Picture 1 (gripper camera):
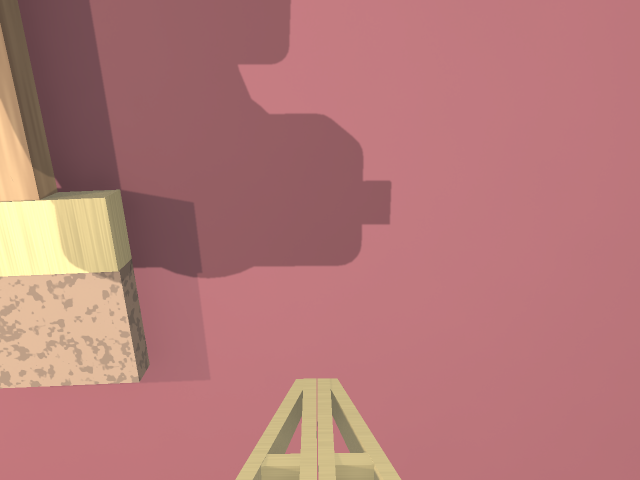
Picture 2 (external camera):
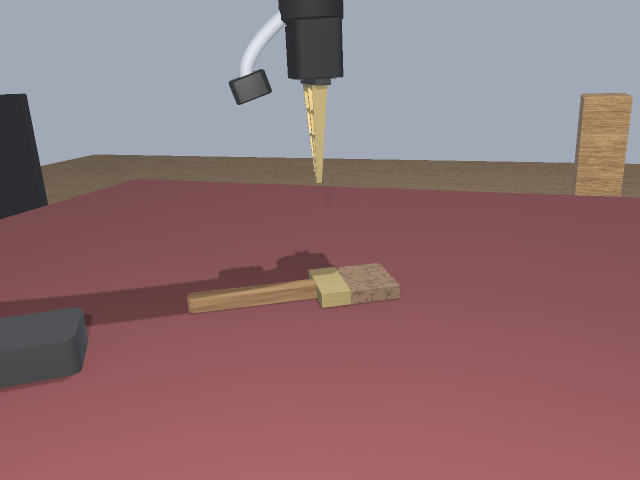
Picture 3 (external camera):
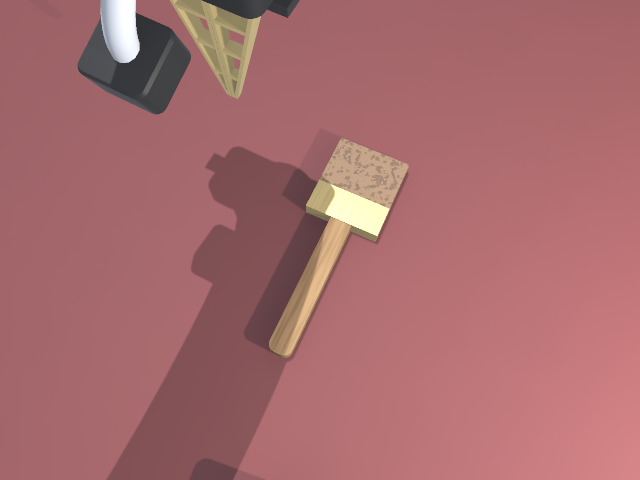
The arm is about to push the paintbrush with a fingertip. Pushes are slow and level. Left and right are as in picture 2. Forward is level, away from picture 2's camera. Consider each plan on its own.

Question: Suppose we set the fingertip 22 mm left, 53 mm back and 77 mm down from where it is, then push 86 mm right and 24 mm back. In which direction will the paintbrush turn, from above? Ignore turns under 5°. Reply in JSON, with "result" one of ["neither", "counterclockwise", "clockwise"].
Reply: {"result": "clockwise"}

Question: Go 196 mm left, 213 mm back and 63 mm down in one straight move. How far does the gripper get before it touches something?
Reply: About 270 mm

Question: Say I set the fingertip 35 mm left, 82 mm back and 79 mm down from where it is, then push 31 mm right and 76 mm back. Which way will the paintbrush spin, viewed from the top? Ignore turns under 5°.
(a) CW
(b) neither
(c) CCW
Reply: c

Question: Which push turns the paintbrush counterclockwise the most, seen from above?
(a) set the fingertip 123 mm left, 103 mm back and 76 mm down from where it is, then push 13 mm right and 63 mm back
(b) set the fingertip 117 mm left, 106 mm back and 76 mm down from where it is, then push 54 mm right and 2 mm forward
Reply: (a)

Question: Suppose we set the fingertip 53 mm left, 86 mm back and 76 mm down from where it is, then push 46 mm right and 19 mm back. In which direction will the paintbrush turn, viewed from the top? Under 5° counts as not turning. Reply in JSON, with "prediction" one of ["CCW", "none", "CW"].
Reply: {"prediction": "CCW"}

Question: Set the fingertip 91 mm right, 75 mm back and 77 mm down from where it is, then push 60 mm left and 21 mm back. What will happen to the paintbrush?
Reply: It slides along with almost no turn.

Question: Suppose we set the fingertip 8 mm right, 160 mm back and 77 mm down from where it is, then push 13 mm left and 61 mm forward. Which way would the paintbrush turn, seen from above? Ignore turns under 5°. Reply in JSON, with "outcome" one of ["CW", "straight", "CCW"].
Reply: {"outcome": "straight"}

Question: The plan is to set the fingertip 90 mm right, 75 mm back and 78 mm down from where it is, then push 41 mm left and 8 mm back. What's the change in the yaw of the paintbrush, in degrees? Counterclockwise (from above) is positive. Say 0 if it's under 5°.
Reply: 0

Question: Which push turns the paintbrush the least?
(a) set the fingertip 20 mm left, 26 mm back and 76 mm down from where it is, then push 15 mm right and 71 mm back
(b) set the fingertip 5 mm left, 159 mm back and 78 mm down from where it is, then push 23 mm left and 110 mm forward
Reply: (a)

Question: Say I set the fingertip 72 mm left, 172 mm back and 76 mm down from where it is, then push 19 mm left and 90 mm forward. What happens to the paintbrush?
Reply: It slides, and turns clockwise by about 25° (seen from above).

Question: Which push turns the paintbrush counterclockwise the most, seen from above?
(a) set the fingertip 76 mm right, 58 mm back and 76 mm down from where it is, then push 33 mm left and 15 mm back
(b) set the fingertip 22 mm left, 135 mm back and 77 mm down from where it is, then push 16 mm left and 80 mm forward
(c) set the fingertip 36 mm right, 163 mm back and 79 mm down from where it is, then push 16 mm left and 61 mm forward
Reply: (c)
